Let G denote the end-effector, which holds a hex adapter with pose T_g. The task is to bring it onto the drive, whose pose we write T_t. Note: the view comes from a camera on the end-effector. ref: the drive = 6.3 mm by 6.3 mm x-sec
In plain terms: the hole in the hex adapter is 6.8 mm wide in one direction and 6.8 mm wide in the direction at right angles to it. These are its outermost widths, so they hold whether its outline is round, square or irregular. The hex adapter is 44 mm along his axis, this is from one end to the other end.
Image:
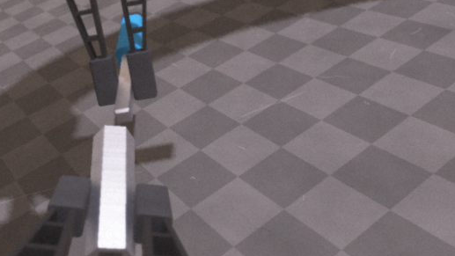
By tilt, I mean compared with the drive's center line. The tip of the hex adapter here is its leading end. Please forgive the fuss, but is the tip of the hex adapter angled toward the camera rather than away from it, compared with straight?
Yes
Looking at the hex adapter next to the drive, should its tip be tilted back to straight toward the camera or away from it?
Its tip should be tilted back away from the camera.
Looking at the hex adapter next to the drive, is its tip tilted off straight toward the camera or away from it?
Its tip is tilted off toward the camera.
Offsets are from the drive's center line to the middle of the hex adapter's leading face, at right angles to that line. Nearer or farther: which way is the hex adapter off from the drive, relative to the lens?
Nearer
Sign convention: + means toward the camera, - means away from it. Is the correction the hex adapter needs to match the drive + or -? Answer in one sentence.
The correction is -.
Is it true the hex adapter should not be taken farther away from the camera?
No
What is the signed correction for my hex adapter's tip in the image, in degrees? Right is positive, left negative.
4°
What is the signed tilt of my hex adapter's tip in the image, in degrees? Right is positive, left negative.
-4°
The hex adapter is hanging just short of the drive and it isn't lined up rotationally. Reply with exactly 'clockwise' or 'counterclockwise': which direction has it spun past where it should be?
clockwise
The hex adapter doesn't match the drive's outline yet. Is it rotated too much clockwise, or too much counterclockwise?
It's rotated too much clockwise.
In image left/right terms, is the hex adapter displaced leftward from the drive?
Yes
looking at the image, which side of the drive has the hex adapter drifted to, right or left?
left
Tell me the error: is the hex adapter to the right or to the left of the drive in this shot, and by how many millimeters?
To the left, 2.4 millimeters
